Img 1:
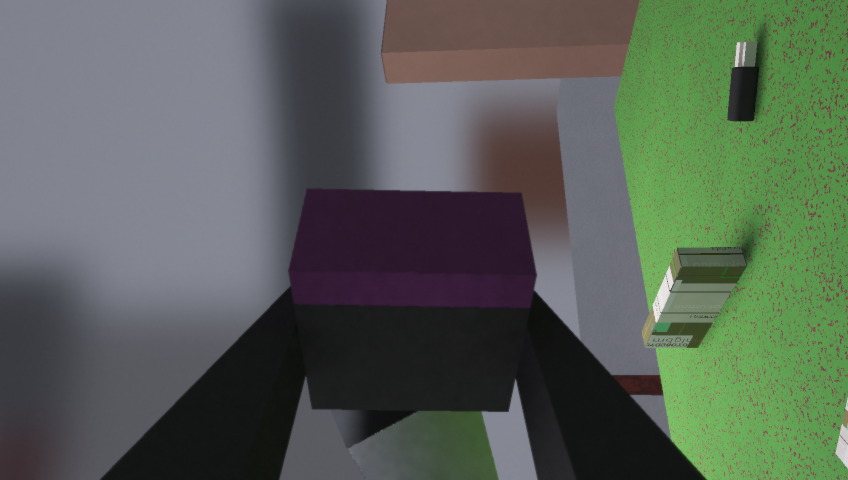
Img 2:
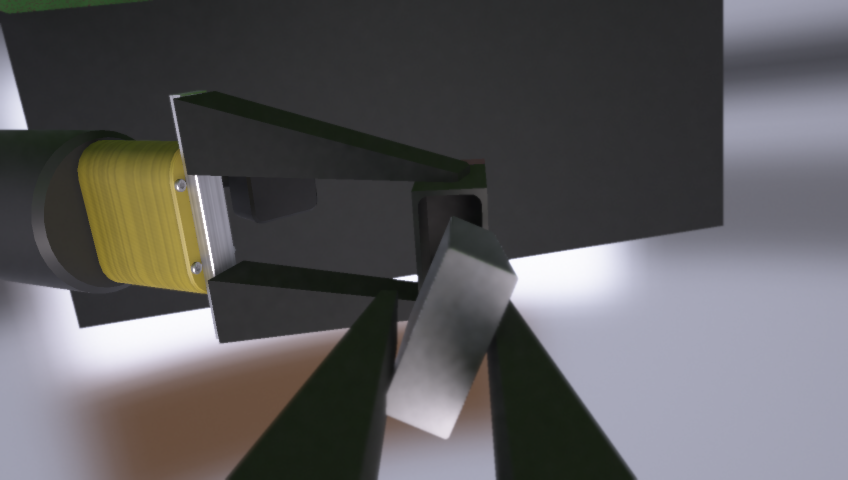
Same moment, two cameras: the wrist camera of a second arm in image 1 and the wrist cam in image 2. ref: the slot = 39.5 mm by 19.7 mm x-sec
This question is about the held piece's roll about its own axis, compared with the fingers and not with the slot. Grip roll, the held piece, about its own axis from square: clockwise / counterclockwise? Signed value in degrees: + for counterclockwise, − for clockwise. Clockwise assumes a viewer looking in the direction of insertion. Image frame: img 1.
-21

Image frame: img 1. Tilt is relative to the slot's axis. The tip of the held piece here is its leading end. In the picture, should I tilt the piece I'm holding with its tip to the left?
No

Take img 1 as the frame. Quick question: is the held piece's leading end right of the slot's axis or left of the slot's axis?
left

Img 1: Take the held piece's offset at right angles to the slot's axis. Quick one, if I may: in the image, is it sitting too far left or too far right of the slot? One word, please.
left

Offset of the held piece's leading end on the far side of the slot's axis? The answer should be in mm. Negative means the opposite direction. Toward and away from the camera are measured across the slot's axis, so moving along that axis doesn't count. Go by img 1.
0.0

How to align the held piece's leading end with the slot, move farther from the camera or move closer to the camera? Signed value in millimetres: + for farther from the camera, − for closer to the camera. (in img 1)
0.0

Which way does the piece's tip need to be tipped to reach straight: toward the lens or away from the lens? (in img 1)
Away from the lens, by 2°.

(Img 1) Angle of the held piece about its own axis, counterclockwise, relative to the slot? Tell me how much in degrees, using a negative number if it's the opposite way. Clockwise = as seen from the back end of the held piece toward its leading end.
-25

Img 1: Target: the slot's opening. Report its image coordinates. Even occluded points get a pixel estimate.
(411, 367)

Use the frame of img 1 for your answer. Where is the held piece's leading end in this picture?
(400, 392)

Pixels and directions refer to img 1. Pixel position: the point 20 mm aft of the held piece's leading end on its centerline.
(416, 432)

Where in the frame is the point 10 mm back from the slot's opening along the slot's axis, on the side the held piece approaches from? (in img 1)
(410, 391)

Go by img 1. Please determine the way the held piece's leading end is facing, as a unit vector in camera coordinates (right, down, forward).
[-0.19, -0.70, -0.68]

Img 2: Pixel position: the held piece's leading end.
(451, 275)

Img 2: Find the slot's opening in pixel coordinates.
(452, 255)

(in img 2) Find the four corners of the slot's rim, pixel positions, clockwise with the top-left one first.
(417, 196), (481, 193), (485, 311), (425, 313)

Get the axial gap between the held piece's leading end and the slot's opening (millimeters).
10.2

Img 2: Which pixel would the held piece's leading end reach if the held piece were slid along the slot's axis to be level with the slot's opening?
(452, 263)

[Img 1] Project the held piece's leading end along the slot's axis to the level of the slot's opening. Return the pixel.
(400, 367)
